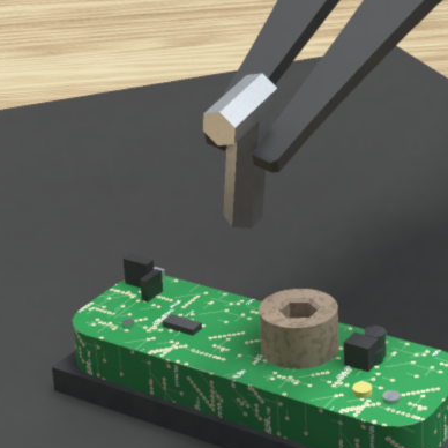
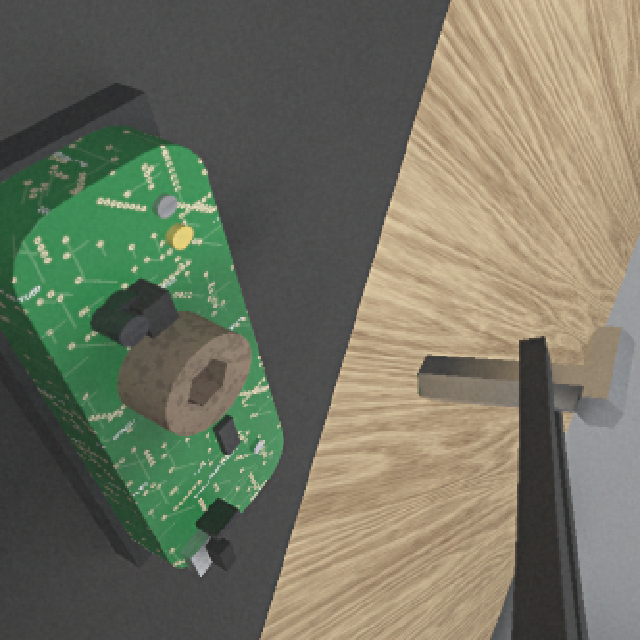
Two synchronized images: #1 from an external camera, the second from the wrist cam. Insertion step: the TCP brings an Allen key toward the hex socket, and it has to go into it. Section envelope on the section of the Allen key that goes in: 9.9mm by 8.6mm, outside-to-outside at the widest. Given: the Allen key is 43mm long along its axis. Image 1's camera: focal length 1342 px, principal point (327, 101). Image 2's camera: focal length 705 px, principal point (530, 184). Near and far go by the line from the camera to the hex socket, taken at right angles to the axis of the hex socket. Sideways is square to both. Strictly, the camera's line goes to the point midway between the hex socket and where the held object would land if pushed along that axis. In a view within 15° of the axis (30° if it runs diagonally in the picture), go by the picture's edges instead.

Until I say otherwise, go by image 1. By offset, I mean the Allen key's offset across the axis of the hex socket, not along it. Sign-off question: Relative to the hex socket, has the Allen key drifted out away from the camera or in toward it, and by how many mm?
In toward the camera, 18 mm
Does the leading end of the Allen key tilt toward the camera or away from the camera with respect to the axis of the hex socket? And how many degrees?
Away, 17 degrees
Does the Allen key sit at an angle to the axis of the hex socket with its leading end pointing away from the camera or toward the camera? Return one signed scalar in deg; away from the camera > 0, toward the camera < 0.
+17
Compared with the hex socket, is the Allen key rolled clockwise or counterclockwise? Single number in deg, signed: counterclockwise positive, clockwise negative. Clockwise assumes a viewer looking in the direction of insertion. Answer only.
+1
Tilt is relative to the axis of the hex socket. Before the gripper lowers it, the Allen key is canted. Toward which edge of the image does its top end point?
Right
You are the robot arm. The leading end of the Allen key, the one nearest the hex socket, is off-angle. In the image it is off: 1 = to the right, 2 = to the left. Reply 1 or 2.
2
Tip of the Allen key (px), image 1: (242, 217)
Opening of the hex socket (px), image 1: (298, 307)
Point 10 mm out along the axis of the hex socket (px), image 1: (297, 275)
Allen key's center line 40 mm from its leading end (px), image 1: (250, 93)
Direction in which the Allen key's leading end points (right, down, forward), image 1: [-0.09, 0.79, 0.61]
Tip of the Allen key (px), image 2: (425, 377)
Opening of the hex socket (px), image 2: (211, 384)
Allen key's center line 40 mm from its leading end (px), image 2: (611, 392)
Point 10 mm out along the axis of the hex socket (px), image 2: (249, 403)
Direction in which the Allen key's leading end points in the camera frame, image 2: [-0.95, 0.01, 0.30]
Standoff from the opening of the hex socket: 37 mm
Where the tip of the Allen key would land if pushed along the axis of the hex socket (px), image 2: (287, 314)
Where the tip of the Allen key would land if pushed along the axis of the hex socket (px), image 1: (249, 344)
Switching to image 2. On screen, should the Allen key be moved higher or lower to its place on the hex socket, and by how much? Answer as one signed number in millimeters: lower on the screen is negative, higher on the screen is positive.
-19 mm
